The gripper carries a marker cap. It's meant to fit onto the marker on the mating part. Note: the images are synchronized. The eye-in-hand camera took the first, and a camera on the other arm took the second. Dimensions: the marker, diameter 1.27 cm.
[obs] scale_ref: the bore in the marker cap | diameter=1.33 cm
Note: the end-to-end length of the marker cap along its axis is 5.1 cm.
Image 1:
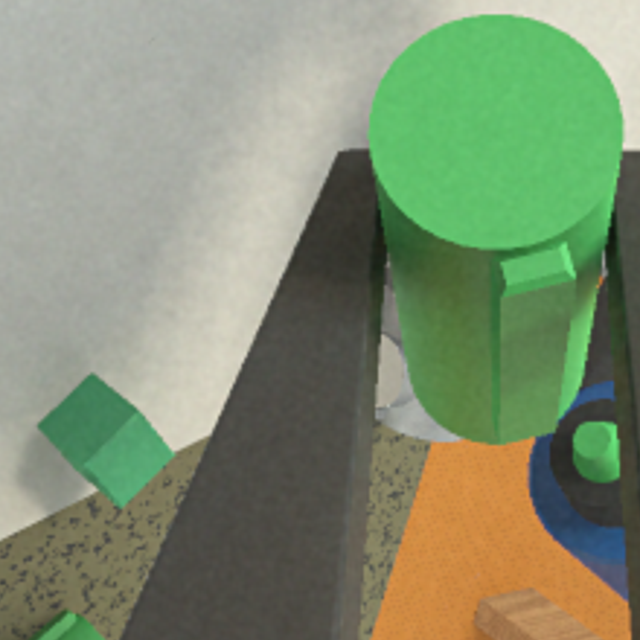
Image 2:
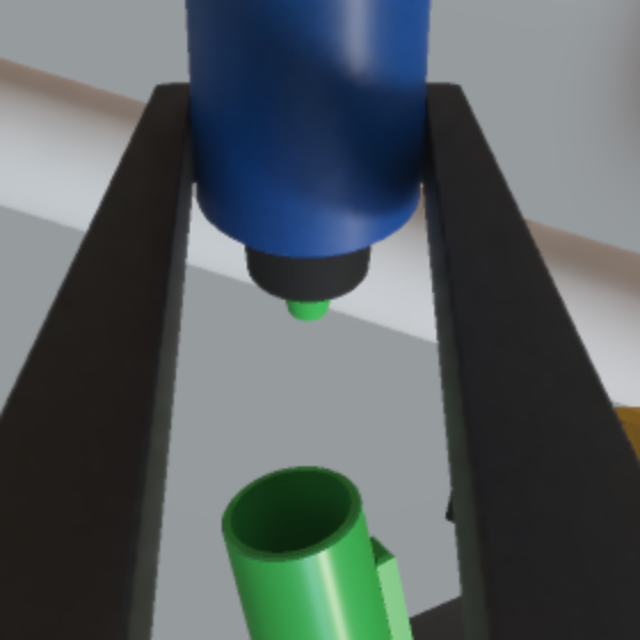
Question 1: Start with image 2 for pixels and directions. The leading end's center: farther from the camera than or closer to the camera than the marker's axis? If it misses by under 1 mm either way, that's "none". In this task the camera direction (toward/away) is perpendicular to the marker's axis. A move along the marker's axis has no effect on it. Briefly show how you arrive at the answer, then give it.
Image 2: leading end at [290, 510], marker at [307, 307]
Image 1: leading end at [495, 357], marker at [592, 439]
Let g be the gap along the axis, d the offset away from image 2's camera, and s the offset to the right in image 2
s ≈ -1.8 mm
In image 2 it looks 21.6 mm out along the axis: 0.76 g - 0.65 d - 0.01 s = 21.6
In image 1 it looks -1.8 mm across the axis (right is positive): -0.99 d + 0.11 s = -1.8
Solving: g = 29.8 mm, d = 1.6 mm
Final answer: farther

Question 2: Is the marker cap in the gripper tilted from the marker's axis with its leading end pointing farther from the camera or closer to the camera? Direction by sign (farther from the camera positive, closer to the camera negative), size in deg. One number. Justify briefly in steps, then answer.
Leading end at [290, 510]
10 mm back along its center line: [308, 582]
If it were straight, that would be at [291, 572]
The difference has a component of 12.4 px closer to the camera
At about 7.38 px/mm, that's 12.4 / 7.38 = 1.7 mm
Its back end leans asin(1.7 / 10) = 10° that way, so its leading end points farther from the camera
Final answer: 10

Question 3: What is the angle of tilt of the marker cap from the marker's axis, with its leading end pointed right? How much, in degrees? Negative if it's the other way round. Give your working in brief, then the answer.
Leading end at [290, 510]
10 mm back along its center line: [308, 582]
If it were straight, that would be at [291, 572]
The difference has a component of 16.6 px right
At about 9.01 px/mm, that's 16.6 / 9.01 = 1.8 mm
Its back end leans asin(1.8 / 10) = 10° that way, so its leading end points left
Final answer: -10
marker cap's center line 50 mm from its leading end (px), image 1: [496, 134]
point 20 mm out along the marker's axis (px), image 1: [548, 387]
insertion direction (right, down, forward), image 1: [0.26, 0.36, 0.90]
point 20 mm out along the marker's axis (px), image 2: [308, 456]
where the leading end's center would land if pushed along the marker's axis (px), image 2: [288, 296]
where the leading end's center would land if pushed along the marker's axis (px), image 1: [568, 439]
